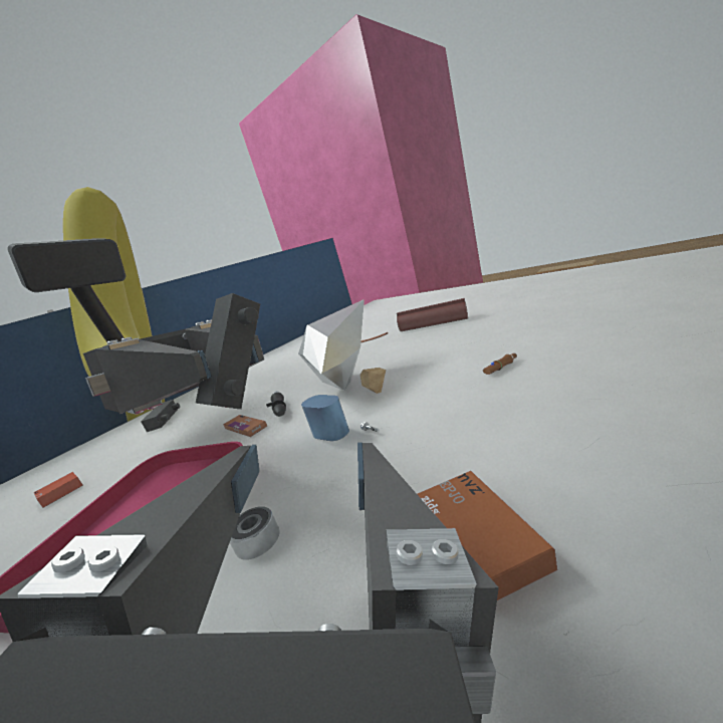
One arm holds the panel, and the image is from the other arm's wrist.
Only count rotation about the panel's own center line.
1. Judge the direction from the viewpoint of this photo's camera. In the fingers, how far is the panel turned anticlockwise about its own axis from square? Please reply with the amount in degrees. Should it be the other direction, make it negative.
-29
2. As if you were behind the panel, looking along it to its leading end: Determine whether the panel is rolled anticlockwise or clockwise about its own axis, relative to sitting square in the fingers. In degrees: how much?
29° anticlockwise
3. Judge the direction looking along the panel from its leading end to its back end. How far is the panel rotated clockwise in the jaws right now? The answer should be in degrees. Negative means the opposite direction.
29
